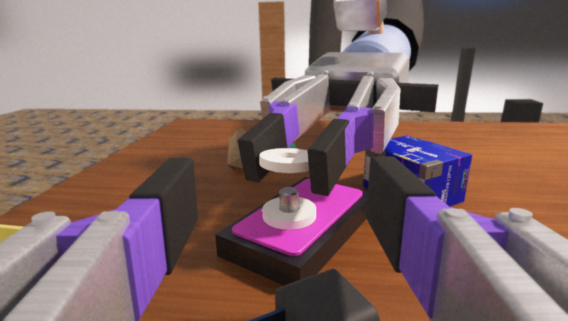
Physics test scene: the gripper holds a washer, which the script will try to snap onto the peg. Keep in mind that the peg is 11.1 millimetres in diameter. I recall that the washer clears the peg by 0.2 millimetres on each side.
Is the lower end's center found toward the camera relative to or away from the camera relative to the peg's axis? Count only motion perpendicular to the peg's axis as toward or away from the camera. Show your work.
Lower end at (288, 164), peg at (288, 190)
Gap along the axis ≈ 17.1 mm
Pushed straight on, it lands at (289, 193)
Its miss has a component of 3.2 px toward the camera
Scale that way ≈ 0.75 px/mm
Offset = 3.2 / 0.75 = 4.3 mm
Answer: toward

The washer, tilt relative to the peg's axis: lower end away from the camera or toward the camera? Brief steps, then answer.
If it were straight, the washer would be seen about 69° from end-on
It's seen about 74° from end-on
Its top leans 74 - 69 = 5° away from the camera, so its lower end points toward the camera
Answer: toward

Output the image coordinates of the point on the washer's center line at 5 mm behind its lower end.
(288, 155)

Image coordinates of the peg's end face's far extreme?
(288, 186)

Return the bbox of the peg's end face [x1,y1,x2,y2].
[281, 186, 296, 193]

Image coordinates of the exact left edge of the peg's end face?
(281, 190)

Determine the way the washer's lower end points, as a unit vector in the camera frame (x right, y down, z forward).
[-0.02, 0.96, 0.27]

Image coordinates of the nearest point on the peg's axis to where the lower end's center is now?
(288, 161)

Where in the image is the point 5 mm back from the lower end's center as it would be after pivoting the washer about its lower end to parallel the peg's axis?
(288, 155)
